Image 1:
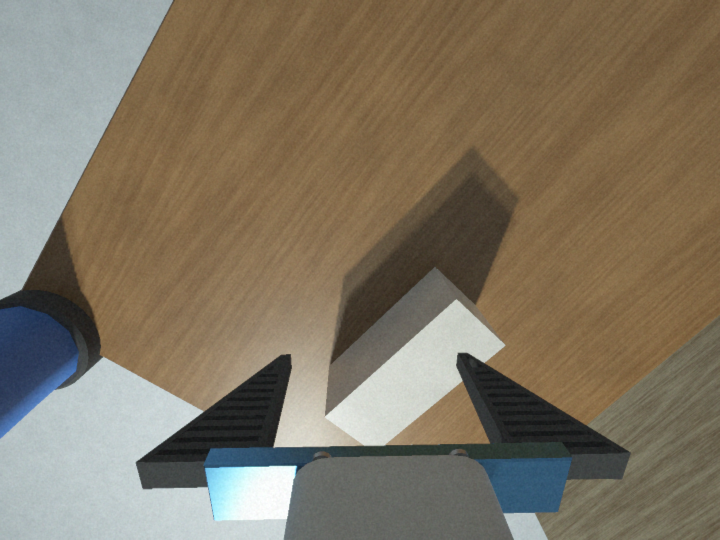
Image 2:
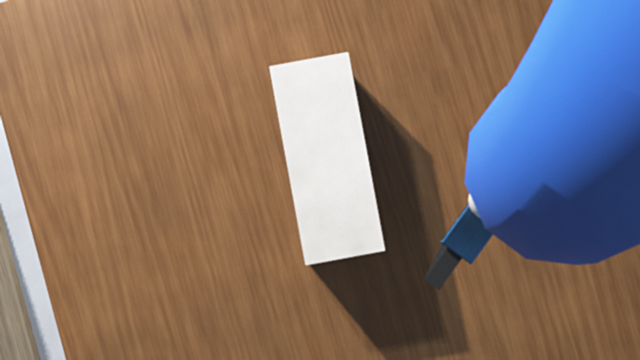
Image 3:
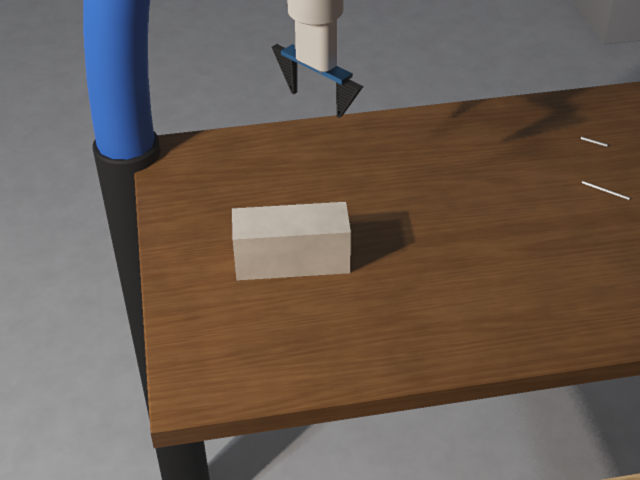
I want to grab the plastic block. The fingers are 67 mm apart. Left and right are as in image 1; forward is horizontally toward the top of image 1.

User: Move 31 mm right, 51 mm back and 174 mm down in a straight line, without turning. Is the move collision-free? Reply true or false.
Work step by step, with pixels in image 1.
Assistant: Path of the gripper's tip: (374, 360) to (395, 297)
Height above the table: 167 mm to -7 mm
After 108 mm, a finger hits the plastic block at (444, 316).
Answer: false
